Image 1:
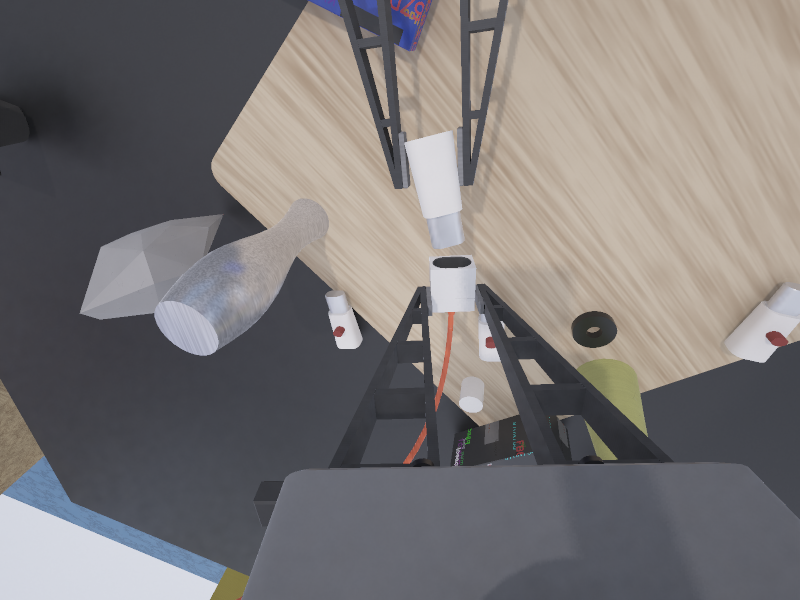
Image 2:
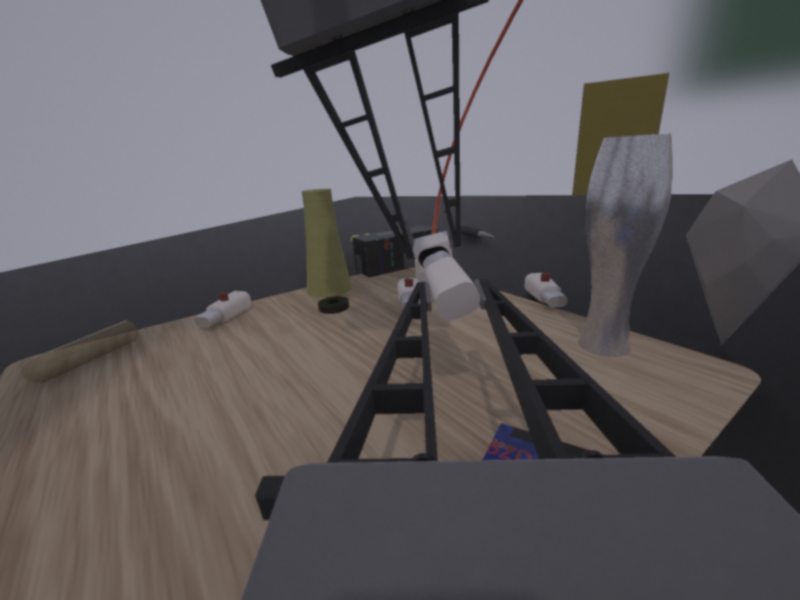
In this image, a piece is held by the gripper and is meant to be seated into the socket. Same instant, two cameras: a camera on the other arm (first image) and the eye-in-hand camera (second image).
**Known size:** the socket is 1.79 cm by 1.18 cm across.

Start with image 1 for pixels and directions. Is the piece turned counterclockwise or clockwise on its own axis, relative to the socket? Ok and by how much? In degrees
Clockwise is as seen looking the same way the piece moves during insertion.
counterclockwise, 9°

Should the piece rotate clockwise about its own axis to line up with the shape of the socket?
yes

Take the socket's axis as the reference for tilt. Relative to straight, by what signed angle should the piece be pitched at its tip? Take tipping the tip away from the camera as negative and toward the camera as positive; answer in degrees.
-7°

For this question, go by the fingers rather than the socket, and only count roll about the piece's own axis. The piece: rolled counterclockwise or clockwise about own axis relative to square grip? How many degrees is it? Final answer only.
counterclockwise, 21°

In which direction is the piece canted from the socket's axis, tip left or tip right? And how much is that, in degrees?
right, 11°

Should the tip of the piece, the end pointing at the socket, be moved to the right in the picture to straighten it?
No
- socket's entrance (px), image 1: (451, 262)
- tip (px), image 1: (448, 244)
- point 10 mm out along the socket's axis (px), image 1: (451, 242)
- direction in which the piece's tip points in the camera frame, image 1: [0.23, 0.90, 0.38]
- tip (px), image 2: (436, 260)
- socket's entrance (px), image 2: (433, 257)
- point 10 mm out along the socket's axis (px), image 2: (433, 262)
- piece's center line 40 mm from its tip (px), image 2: (454, 293)
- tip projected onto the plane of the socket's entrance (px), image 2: (436, 255)
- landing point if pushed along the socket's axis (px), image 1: (448, 262)

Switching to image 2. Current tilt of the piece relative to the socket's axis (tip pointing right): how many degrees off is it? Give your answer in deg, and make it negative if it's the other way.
-12

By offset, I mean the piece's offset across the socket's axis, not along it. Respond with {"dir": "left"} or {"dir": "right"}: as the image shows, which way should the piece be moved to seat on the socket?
{"dir": "left"}

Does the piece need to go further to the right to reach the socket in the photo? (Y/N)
N
